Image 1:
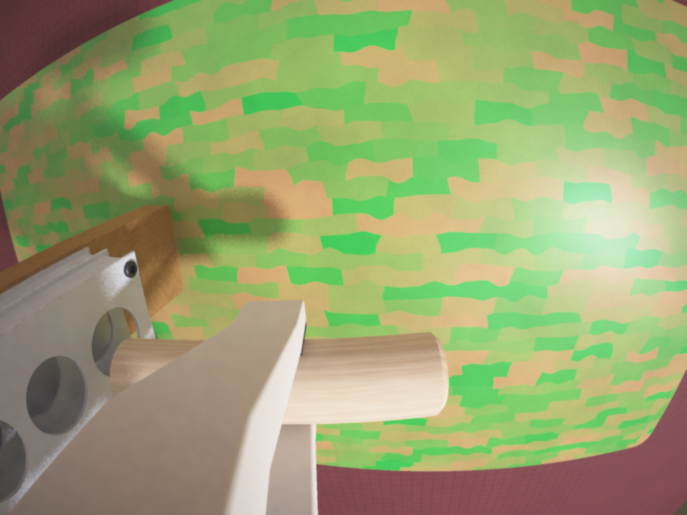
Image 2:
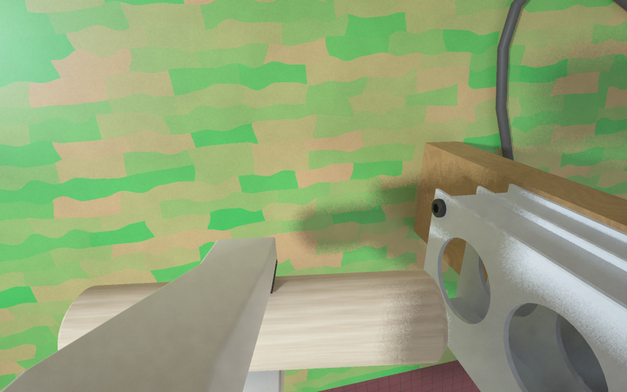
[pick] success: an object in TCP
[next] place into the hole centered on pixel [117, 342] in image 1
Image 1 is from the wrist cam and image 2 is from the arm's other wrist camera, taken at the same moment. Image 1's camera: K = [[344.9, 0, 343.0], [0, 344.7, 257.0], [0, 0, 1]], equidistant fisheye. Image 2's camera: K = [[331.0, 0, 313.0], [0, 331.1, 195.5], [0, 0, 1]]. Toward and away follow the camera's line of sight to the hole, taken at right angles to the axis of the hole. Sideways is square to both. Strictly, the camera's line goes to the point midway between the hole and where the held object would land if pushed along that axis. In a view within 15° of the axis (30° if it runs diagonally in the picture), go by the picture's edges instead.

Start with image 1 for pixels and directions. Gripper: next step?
Tilt the object's tail end 10° down in the image and 5° towards the camera, pivoting on its leading end. Shift the object 0.0100 m up in the image and 0.0093 m away from the camera. Then guide it straight in.
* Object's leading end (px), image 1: (128, 374)
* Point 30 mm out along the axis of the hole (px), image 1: (175, 358)
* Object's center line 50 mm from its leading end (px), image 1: (266, 381)
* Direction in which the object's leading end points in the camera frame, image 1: [-1.00, 0.05, 0.01]
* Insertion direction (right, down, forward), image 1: [-0.99, -0.07, 0.15]
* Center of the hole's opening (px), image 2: (460, 279)
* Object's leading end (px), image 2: (433, 313)
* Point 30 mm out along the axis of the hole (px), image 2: (376, 289)
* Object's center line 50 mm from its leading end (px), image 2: (261, 321)
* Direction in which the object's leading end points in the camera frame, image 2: [1.00, -0.05, -0.01]
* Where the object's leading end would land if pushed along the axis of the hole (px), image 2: (488, 305)
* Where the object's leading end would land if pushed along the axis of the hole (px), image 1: (95, 362)
